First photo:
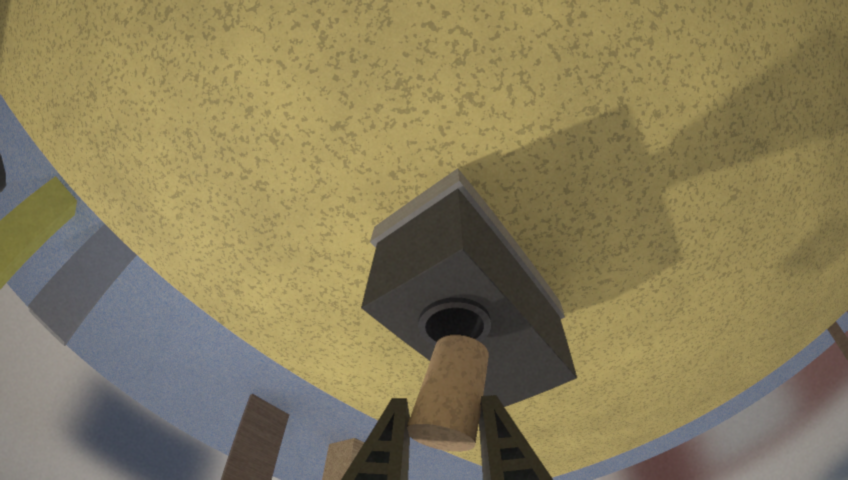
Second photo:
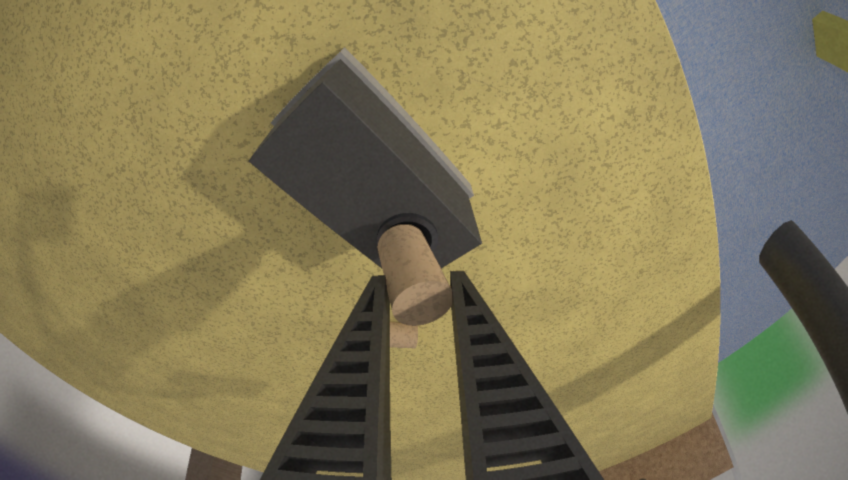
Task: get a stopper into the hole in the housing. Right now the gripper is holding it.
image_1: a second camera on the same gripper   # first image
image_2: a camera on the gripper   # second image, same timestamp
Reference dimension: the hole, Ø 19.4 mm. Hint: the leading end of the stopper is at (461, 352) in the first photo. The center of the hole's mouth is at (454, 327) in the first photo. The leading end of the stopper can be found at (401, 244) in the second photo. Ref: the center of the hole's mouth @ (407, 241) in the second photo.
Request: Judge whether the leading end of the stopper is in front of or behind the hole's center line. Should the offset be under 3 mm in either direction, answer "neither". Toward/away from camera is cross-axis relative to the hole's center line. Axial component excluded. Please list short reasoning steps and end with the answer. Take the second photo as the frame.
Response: The second photo: tip at (401, 244), hole at (407, 241)
The first photo: tip at (461, 352), hole at (454, 327)
Let g be the gap along the axis, d the offset away from the second photo's camera, and s the offset to the right in the second photo
s ≈ -2.5 mm
In the second photo it looks 1.2 mm out along the axis: 0.65 g + 0.76 d + 0.01 s = 1.2
In the first photo it looks 8.0 mm out along the axis: 0.76 g - 0.65 d - 0.05 s = 8.0
Solving: g = 6.8 mm, d = -4.2 mm
Answer: In front
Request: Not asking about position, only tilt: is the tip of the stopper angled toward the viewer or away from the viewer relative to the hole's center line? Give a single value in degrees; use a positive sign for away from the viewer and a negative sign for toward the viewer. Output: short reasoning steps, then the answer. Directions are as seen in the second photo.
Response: Tip at (401, 244)
30 mm back along its center line: (422, 302)
If it were straight, that would be at (402, 308)
The difference has a component of 2.9 px toward the viewer
At about 2.03 px/mm, that's 2.9 / 2.03 = 1.4 mm
Its tail end leans asin(1.4 / 30) = 3° that way, so its tip points away from the viewer
Answer: 3
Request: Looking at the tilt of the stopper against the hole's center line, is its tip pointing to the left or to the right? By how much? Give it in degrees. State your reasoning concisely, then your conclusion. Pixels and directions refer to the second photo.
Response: Tip at (401, 244)
30 mm back along its center line: (422, 302)
If it were straight, that would be at (402, 308)
The difference has a component of 20.5 px to the right
At about 3.24 px/mm, that's 20.5 / 3.24 = 6.3 mm
Its tail end leans asin(6.3 / 30) = 12° that way, so its tip points to the left
Answer: Left, 12°
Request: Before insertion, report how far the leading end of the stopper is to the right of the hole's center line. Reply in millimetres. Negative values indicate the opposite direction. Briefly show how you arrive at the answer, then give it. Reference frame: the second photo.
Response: Tip at (401, 244), hole at (407, 241)
Gap along the axis ≈ 6.8 mm
Pushed straight in, it lands at (400, 232)
Its miss has a component of 6.5 px to the left
Scale that way ≈ 2.57 px/mm
Offset = 6.5 / 2.57 = 2.5 mm
Answer: -2.5
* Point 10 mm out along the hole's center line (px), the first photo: (455, 352)
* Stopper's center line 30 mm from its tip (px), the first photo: (440, 436)
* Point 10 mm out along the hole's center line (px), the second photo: (408, 258)
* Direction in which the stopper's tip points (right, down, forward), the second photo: [-0.27, -0.59, 0.76]
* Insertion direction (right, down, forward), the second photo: [-0.06, -0.65, 0.76]
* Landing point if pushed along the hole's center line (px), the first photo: (461, 335)
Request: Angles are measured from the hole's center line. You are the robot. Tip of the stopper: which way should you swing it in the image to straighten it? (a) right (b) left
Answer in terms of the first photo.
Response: b
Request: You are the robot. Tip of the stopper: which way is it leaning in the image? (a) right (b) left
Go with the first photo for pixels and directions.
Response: a
